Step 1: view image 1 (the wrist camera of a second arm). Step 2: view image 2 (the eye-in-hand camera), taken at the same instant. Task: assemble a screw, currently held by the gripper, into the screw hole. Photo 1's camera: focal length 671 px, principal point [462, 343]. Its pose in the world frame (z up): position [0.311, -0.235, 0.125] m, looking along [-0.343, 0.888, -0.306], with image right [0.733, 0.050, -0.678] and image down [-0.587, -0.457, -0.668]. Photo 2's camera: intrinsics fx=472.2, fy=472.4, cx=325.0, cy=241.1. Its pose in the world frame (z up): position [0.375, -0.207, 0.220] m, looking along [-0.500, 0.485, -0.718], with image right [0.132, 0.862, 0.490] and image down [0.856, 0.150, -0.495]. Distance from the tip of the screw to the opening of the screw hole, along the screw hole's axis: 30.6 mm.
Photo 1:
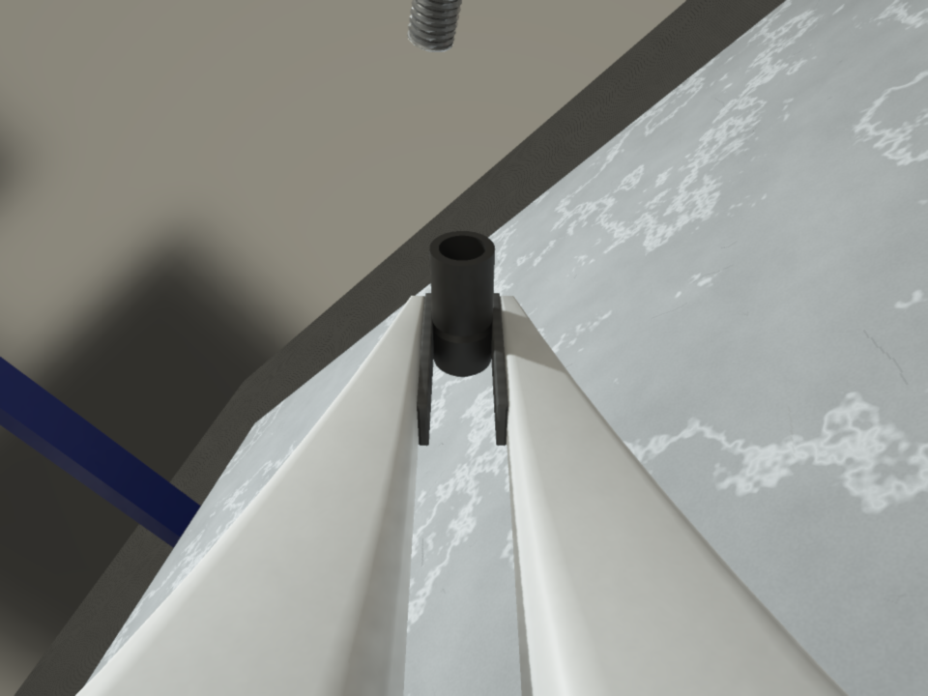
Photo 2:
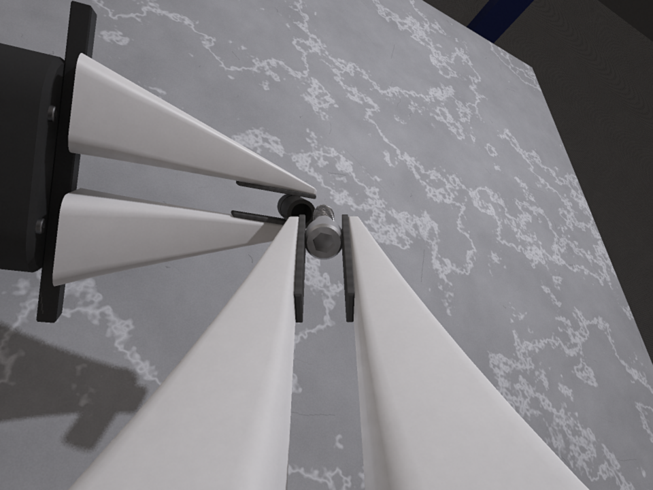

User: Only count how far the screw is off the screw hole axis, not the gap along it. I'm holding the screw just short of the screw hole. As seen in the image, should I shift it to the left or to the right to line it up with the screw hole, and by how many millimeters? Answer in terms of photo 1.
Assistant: To the right, 4 mm
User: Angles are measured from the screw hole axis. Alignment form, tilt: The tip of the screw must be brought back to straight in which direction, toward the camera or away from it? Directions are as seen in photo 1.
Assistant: The tip must be brought back 12° toward the camera.
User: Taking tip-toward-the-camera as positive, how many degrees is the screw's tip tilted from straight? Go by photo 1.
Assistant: -12 degrees
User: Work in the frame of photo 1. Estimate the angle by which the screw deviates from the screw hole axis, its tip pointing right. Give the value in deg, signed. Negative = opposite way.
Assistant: -12
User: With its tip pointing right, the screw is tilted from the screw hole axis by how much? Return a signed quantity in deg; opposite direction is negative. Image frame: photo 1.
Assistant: -12
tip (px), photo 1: [430, 40]
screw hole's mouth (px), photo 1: [462, 247]
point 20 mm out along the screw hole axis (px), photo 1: [461, 121]
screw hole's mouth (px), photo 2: [301, 213]
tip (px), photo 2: [323, 214]
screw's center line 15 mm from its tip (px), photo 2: [323, 231]
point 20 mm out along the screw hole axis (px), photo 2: [314, 222]
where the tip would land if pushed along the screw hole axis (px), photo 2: [301, 202]
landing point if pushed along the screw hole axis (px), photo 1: [436, 250]
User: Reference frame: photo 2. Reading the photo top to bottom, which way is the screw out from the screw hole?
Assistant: Toward the top
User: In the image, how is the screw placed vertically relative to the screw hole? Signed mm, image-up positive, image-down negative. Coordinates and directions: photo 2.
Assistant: +4 mm
